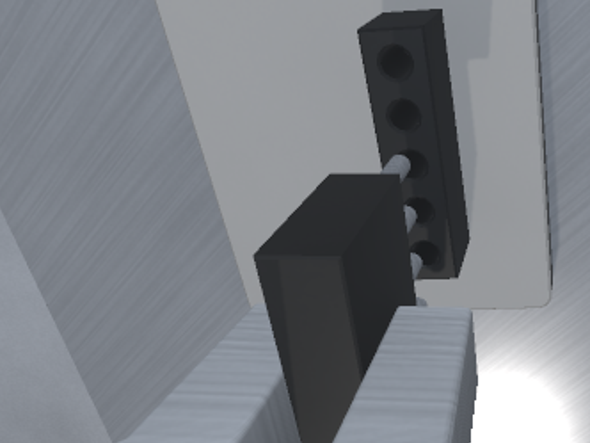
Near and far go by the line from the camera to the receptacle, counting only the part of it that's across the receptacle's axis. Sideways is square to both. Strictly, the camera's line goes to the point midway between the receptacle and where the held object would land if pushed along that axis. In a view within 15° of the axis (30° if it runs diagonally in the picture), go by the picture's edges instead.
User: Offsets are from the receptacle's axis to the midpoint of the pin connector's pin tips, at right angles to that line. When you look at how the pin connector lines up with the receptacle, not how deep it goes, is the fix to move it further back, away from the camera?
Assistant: No
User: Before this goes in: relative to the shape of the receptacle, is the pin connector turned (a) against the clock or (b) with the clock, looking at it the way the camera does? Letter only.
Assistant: b
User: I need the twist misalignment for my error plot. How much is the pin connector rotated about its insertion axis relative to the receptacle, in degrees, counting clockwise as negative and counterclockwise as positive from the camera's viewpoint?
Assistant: -2.0°
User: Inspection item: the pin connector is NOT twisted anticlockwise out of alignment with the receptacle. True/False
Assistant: True
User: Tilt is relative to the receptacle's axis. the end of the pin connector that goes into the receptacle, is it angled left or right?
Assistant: right
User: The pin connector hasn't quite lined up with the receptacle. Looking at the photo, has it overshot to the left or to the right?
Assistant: It has overshot to the right.
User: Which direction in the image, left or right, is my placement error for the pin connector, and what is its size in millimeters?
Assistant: Right, 6.9 mm
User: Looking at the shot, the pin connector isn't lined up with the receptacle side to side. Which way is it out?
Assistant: Right
